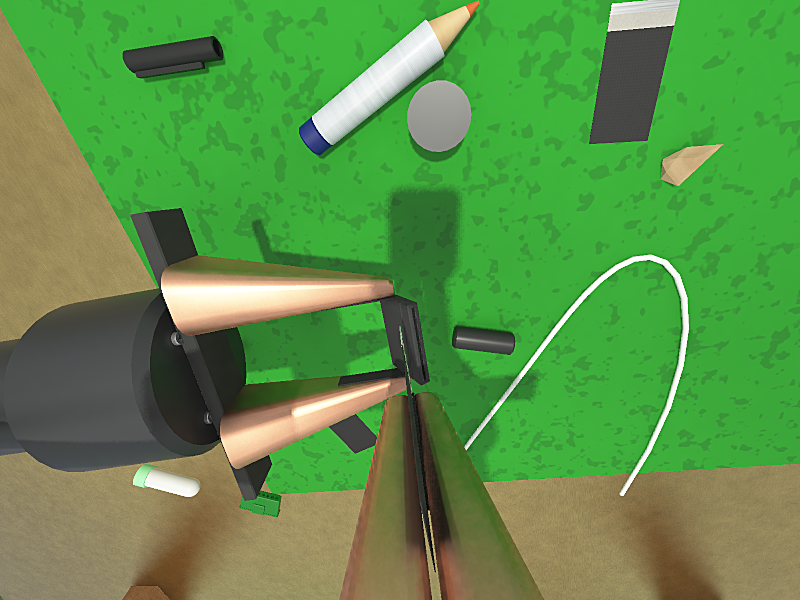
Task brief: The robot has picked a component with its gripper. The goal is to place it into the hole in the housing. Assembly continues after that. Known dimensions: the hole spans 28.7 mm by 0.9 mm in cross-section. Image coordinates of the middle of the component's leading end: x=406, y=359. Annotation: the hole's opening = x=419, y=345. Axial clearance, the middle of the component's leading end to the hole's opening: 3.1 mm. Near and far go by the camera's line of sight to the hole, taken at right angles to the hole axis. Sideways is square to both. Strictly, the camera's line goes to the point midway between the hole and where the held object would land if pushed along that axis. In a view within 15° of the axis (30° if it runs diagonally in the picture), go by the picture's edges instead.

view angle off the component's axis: 40°
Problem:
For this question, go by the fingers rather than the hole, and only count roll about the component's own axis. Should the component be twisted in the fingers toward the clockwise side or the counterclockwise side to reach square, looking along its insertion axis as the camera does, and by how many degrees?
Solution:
the clockwise side, 2 degrees
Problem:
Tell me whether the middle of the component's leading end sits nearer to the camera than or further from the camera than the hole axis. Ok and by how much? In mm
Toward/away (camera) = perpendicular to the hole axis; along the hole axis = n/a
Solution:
4.2 mm nearer
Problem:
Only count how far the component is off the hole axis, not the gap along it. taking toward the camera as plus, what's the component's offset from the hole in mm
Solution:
+4.2 mm
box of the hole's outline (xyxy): [412, 308, 426, 380]
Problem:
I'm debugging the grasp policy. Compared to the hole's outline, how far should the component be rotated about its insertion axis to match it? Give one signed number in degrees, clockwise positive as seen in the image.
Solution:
2°
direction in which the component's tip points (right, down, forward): [-0.07, -0.50, 0.86]
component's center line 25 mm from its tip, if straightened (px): x=449, y=389
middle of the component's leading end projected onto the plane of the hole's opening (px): x=401, y=356
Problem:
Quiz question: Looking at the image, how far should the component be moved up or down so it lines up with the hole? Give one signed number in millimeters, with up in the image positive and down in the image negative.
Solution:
+6.6 mm
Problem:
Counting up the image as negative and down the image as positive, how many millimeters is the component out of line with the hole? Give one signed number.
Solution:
+6.6 mm
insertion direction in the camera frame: [-0.48, -0.19, 0.85]
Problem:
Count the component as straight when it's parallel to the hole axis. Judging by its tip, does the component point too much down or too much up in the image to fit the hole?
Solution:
up
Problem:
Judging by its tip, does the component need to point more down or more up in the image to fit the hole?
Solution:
down
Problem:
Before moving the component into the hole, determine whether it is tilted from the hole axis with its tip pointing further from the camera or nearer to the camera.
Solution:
further
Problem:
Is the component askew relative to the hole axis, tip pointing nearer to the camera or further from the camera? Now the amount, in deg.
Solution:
9° further
